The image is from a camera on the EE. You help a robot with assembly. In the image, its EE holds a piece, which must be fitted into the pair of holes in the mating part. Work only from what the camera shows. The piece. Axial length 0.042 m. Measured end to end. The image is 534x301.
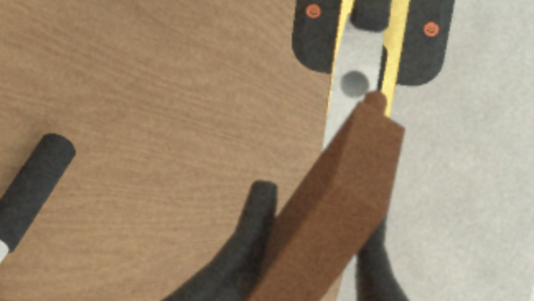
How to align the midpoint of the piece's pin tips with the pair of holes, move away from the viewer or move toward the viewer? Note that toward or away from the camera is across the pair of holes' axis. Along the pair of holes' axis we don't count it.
away

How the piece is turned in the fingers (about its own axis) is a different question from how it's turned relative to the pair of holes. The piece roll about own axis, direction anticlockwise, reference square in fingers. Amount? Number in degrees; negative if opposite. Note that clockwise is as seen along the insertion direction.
-29

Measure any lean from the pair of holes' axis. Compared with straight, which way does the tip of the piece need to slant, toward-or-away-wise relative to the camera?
Away from the camera

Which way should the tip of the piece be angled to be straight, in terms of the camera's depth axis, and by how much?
Away from the camera, 4°

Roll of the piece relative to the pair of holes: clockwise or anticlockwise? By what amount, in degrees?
clockwise, 24°

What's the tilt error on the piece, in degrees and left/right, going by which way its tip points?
3° right

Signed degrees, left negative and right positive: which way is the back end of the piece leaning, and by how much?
-3°

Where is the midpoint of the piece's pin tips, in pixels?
(342, 146)

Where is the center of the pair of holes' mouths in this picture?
(345, 140)

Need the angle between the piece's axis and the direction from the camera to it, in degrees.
29°

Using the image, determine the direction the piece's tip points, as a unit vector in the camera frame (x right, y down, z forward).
[0.11, -0.37, 0.92]

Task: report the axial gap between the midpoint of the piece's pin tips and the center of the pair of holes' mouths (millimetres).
7.8 mm

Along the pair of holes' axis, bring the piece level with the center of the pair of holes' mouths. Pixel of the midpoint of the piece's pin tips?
(345, 129)

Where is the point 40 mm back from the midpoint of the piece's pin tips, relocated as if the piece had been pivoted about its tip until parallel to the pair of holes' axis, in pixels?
(320, 258)
